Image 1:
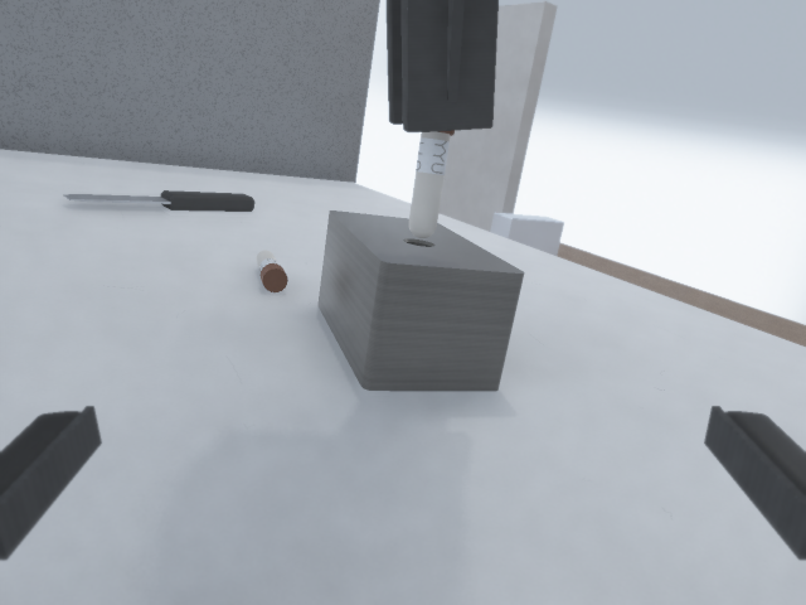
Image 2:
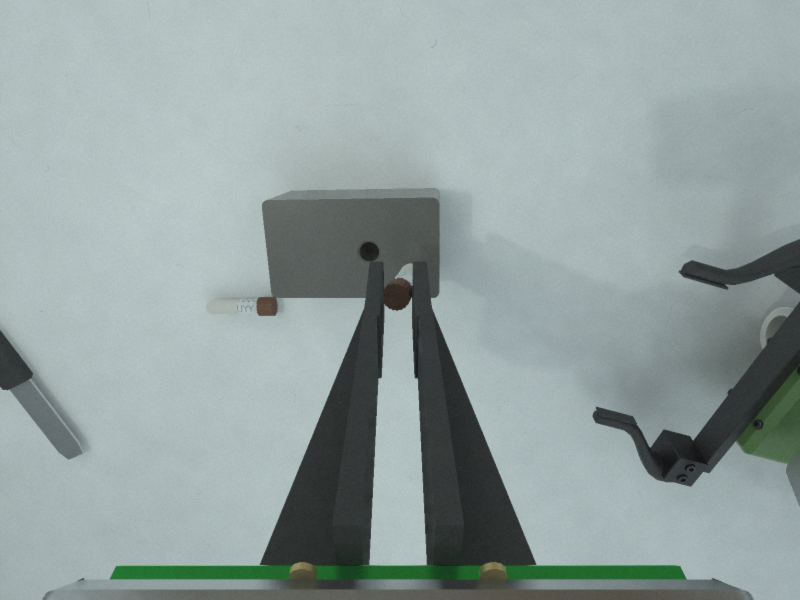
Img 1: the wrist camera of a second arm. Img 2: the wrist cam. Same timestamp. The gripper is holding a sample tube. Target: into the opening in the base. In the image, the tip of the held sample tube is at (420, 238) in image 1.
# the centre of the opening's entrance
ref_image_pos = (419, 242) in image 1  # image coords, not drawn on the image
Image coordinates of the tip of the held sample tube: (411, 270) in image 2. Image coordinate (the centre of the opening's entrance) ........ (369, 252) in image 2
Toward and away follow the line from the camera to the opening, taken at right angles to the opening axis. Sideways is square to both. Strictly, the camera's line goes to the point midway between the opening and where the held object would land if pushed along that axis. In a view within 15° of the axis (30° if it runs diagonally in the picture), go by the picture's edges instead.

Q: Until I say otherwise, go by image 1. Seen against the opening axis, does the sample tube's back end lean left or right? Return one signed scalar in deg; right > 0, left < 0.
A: -1
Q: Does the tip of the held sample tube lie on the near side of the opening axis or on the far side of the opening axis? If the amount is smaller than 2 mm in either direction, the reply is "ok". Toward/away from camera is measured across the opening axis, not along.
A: Near side
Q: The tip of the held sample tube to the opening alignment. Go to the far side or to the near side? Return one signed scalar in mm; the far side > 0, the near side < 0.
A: 22.1
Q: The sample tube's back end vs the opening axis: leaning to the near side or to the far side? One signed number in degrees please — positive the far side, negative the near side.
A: 5
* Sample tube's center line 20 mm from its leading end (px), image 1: (430, 173)
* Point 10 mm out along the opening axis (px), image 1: (423, 214)
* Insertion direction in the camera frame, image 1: [-0.16, 0.95, 0.29]
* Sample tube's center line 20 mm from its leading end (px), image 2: (404, 282)
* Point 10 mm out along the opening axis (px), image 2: (365, 257)
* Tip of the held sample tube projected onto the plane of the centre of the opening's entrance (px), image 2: (412, 267)
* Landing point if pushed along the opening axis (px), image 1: (417, 255)
